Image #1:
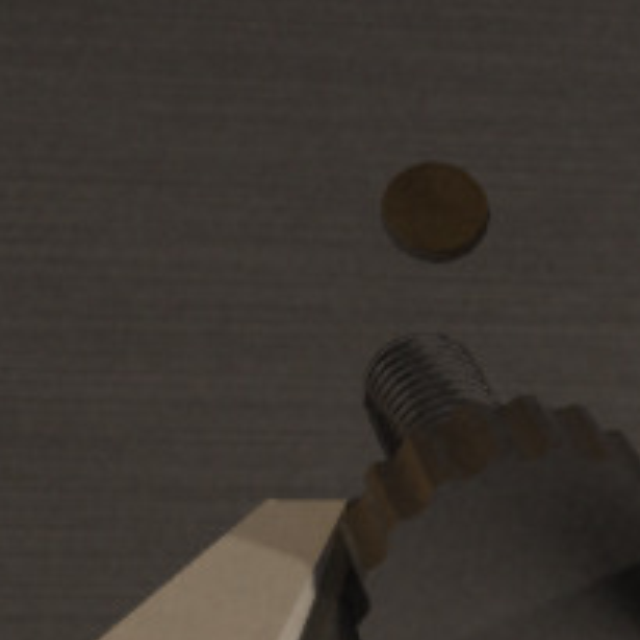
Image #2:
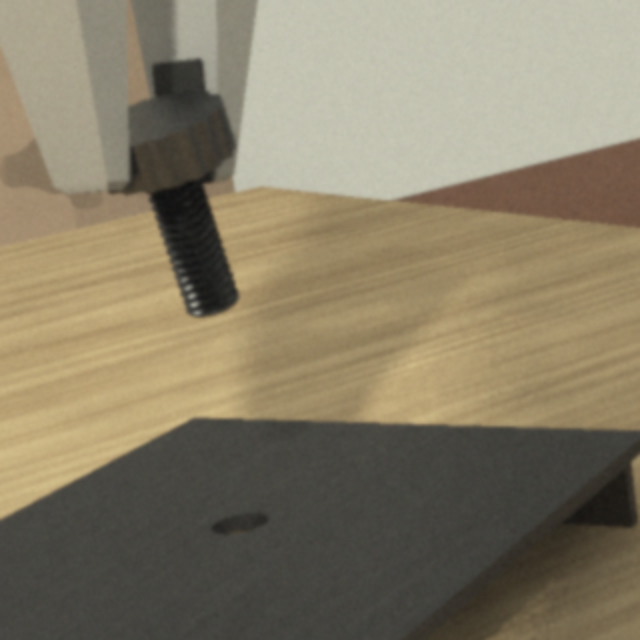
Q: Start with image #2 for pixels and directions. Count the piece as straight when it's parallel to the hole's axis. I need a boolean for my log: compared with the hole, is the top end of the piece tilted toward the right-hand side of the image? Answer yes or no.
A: no
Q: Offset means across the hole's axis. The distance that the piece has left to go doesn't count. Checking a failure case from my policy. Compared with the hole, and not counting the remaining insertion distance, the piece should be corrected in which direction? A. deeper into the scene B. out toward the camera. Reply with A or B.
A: A
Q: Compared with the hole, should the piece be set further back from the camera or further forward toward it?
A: Further back
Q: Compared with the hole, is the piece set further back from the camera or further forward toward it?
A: Further forward
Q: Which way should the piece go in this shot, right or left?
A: It should go left.
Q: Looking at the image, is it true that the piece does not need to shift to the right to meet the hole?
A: Yes
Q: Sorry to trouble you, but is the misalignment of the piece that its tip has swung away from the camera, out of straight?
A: Yes
